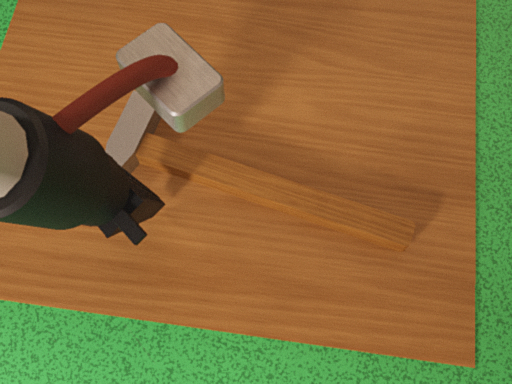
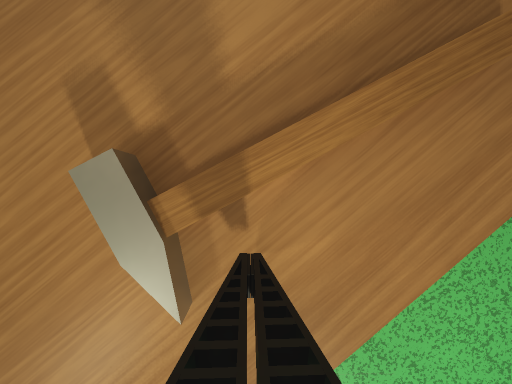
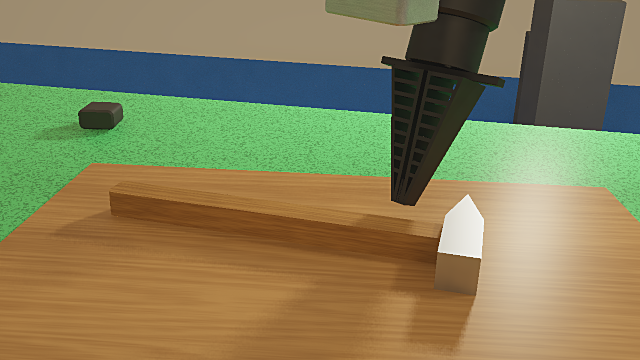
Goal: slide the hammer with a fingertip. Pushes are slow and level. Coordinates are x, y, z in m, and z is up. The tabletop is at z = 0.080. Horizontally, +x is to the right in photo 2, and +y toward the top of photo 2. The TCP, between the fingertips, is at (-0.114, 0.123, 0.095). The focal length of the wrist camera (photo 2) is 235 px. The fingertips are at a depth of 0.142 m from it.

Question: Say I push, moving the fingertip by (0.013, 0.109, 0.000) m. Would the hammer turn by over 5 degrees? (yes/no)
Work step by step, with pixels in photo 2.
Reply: The push goes from (250, 264) to (271, 82).
In photo 2, it goes mostly up.
The center of mass is at (168, 208).
The push's line passes right of the center of mass.
Pushing up, right of the center of mass, turns it counterclockwise.
Answer: yes
